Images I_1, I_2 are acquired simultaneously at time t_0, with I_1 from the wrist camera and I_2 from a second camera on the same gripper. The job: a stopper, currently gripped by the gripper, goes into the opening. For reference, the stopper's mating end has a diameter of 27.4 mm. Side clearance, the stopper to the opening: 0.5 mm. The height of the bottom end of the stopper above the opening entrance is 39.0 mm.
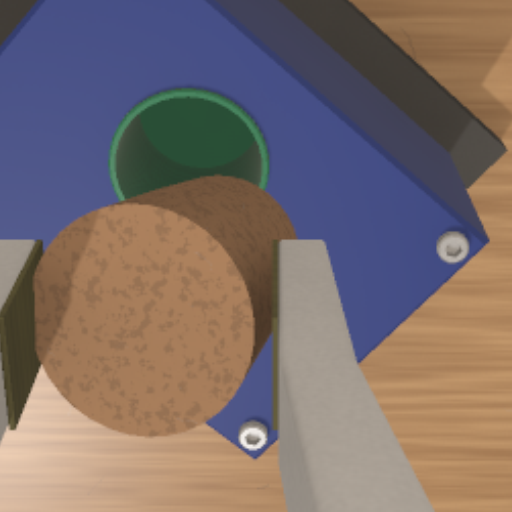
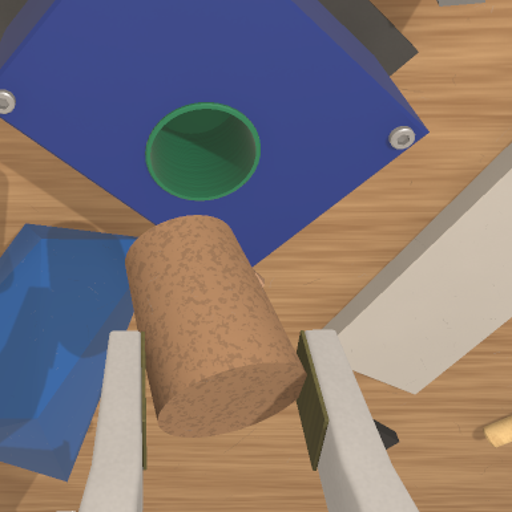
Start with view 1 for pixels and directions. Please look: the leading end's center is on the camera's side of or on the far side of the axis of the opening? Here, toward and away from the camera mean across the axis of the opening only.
Camera's side

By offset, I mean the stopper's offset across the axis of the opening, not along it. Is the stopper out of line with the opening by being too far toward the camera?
Yes

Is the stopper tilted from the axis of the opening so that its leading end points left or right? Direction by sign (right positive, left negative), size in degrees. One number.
+15.4

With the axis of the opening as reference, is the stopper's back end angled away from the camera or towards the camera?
Towards
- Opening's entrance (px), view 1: [188, 167]
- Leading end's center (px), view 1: [221, 254]
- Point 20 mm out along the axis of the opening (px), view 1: [179, 209]
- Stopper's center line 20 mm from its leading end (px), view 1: [180, 287]
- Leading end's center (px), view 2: [179, 252]
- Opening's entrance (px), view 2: [202, 155]
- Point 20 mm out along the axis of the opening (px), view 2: [209, 198]
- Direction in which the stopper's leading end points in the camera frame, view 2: [-0.22, -0.72, 0.65]
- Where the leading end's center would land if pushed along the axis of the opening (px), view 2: [171, 158]
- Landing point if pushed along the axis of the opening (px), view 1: [232, 163]
